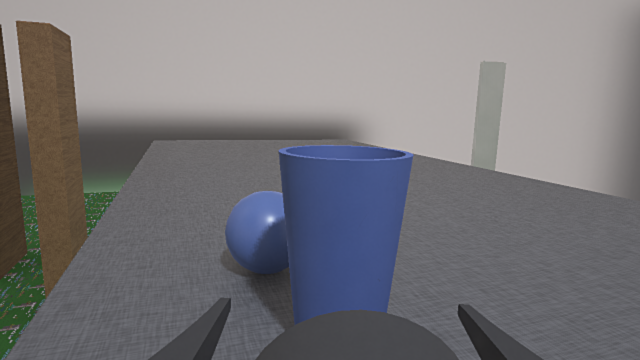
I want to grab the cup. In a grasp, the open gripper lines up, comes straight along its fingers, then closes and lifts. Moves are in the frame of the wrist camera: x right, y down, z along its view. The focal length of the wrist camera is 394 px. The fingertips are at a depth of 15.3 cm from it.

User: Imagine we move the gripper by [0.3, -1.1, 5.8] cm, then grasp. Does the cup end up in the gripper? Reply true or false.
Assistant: true

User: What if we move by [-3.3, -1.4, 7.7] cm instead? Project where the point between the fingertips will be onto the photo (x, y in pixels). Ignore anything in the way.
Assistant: [279, 238]

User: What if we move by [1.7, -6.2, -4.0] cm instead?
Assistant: [412, 134]
